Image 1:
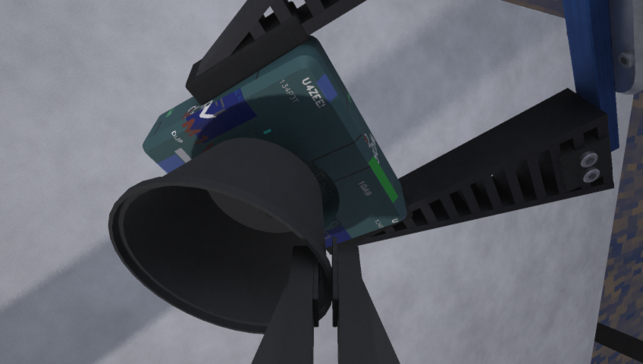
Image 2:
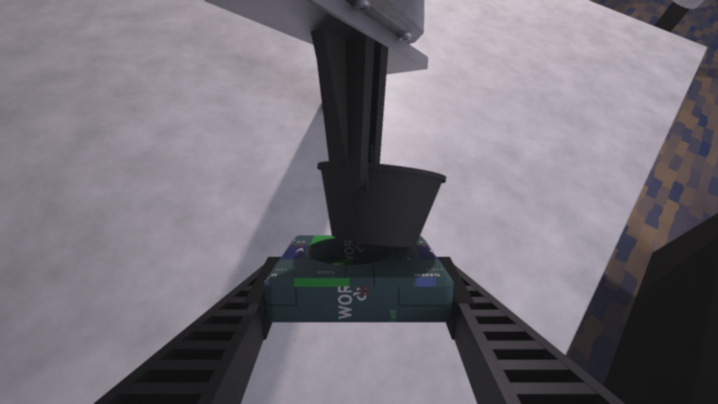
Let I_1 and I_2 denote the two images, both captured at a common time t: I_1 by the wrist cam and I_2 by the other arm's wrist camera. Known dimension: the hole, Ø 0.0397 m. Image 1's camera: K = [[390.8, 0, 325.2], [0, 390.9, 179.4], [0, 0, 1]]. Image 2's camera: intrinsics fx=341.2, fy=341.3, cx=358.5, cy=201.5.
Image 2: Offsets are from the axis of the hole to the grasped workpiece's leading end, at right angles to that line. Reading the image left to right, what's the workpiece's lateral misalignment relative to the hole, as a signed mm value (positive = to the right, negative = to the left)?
+11 mm
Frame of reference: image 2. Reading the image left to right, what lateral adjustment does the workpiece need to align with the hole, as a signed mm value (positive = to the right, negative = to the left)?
-11 mm
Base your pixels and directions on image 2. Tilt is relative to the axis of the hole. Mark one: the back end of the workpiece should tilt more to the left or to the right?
left
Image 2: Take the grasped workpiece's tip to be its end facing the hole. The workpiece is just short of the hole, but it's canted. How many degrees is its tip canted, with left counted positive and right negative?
+6°
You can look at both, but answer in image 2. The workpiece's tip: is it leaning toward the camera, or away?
toward
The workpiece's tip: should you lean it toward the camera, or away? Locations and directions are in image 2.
away
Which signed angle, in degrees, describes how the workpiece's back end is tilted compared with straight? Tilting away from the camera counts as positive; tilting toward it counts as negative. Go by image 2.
+11°
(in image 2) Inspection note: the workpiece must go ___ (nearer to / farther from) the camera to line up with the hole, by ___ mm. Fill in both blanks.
Farther from, 1 mm
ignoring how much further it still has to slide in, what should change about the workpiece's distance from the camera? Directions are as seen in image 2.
make it farther
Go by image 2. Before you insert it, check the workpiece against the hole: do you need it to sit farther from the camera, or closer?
Farther
